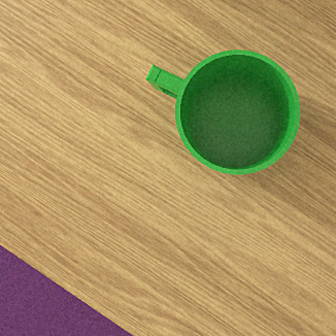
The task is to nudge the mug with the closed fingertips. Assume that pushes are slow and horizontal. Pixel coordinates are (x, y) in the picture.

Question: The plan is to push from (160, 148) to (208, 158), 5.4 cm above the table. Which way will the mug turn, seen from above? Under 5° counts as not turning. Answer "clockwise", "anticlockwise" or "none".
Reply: anticlockwise

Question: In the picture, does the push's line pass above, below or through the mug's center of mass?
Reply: Below it

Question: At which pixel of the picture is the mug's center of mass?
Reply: (229, 115)

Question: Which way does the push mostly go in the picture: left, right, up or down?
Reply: right
